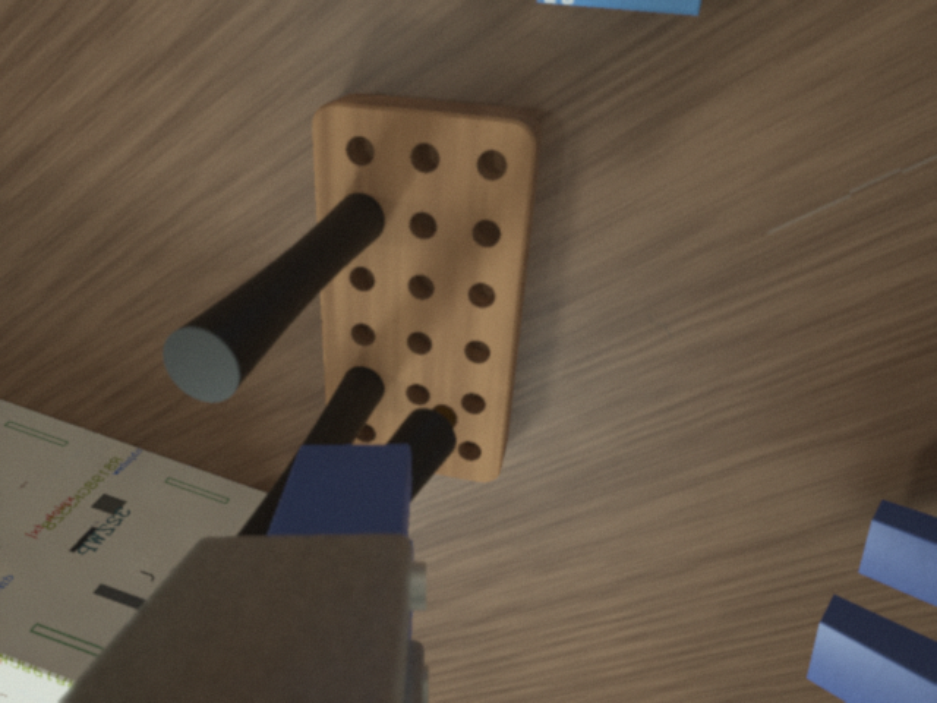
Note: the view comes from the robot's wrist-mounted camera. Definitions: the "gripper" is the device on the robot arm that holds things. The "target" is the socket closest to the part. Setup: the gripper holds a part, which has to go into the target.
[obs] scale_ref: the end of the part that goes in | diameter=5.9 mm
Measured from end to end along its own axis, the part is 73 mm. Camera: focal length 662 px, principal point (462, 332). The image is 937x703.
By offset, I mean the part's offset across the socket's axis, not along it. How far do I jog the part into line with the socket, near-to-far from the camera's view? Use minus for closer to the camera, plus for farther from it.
-1 mm
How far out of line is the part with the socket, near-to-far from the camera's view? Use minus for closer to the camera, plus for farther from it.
+1 mm
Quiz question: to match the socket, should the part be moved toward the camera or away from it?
Toward it
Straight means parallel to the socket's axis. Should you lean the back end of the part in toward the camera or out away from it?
toward
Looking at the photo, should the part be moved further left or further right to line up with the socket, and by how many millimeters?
Further right, 2 mm
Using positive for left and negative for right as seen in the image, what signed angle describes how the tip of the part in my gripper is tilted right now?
-12.5°
